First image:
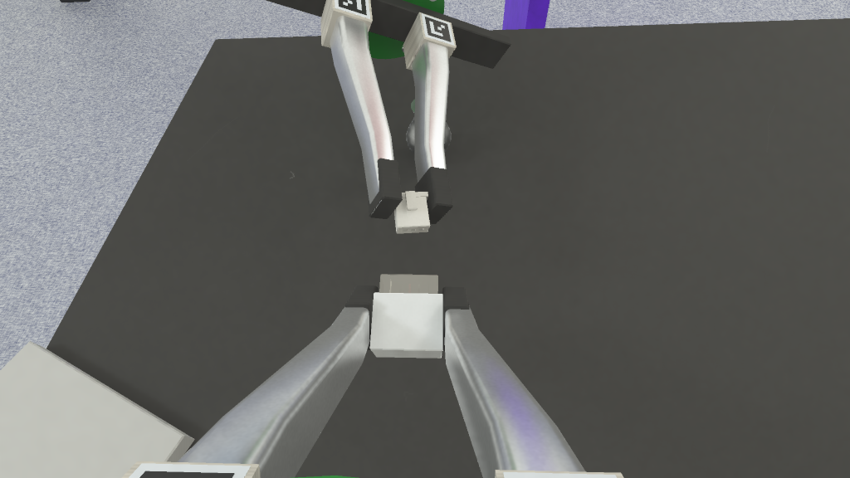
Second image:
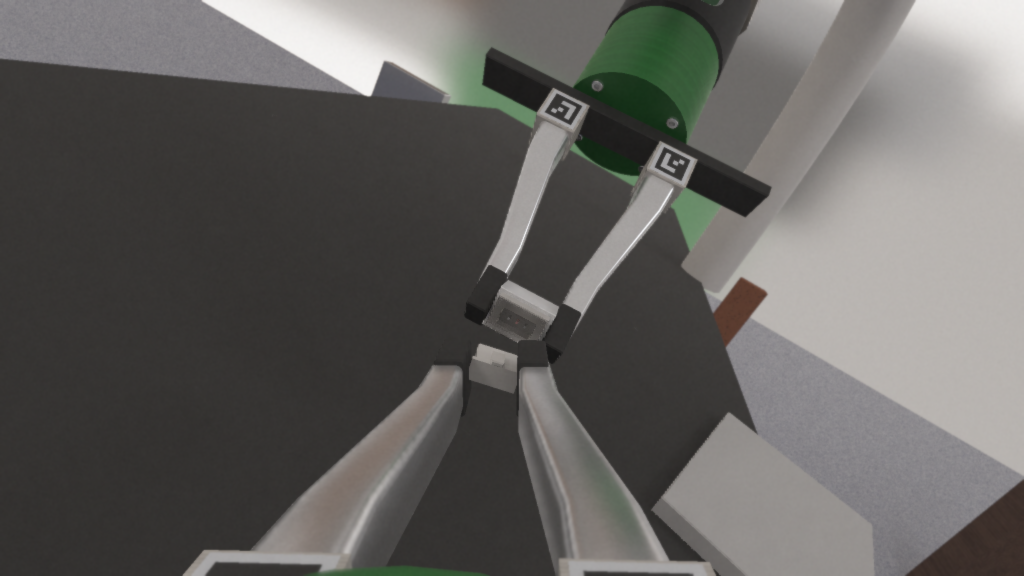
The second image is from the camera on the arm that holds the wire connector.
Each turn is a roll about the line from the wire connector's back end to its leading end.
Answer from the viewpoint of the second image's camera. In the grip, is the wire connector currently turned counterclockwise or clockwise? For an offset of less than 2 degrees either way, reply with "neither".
Clockwise
